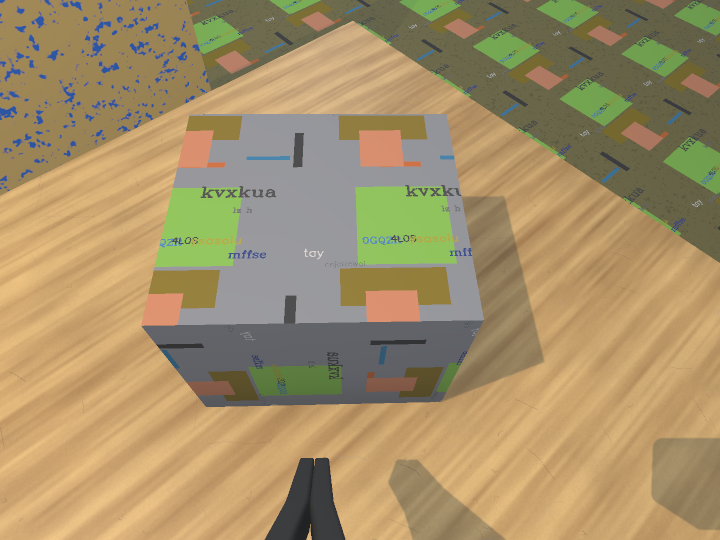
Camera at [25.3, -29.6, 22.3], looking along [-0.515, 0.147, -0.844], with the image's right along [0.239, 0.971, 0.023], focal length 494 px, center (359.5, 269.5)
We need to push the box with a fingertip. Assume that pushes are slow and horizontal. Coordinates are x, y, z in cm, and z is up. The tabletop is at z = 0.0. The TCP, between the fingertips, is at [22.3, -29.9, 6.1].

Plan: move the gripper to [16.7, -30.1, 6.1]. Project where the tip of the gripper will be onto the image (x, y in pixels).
[281, 317]

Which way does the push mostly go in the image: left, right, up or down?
up

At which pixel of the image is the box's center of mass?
[322, 265]

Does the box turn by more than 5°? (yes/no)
yes
